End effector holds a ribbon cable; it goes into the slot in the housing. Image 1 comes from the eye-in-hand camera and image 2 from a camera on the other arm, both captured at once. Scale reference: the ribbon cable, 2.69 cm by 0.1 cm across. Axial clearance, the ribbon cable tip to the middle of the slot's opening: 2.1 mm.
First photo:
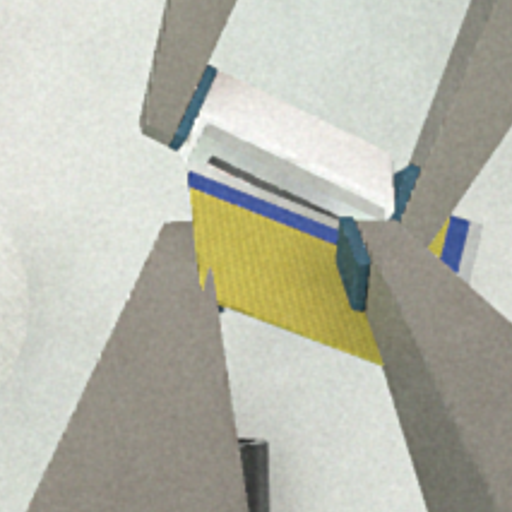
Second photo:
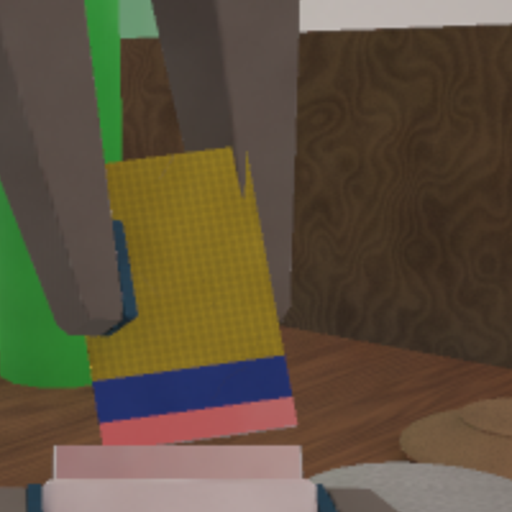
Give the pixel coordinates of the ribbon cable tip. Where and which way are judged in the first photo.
[263, 193]

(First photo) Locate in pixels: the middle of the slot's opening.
[284, 196]

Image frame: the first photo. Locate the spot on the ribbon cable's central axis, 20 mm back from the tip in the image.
[278, 252]

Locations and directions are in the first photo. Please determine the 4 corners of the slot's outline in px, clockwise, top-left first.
[210, 156], [362, 229], [357, 236], [206, 164]

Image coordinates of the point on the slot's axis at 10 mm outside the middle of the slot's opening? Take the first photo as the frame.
[280, 227]

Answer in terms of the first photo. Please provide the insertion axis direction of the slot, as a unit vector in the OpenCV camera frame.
[0.17, -0.50, 0.85]

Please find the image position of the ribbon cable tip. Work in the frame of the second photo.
[200, 439]

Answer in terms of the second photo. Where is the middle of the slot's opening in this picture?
[174, 454]

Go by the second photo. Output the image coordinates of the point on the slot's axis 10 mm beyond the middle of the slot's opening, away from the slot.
[171, 385]

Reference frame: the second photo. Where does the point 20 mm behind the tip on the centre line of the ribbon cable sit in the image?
[176, 300]

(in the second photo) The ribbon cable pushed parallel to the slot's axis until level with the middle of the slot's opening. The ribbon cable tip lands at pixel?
[201, 454]

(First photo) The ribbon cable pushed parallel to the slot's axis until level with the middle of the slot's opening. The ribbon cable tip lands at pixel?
[264, 187]

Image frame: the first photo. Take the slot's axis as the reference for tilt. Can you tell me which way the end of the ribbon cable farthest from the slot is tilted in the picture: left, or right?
Right

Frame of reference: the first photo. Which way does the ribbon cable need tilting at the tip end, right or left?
Right

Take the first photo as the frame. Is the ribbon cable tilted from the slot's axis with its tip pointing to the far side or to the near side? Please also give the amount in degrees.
4° to the far side

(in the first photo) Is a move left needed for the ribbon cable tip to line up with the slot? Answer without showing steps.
No

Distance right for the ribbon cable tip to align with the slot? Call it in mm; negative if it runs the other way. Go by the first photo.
3.5

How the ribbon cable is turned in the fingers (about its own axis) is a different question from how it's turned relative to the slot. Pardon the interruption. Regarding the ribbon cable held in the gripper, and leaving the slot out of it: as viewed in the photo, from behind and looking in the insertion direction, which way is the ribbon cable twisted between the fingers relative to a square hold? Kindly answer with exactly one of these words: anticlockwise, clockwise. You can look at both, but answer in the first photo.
clockwise

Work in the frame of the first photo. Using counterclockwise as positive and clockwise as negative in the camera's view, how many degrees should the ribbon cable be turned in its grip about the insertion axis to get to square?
+24°

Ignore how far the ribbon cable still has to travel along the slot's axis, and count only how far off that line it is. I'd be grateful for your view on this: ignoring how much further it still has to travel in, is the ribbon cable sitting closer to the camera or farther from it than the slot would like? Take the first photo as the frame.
closer
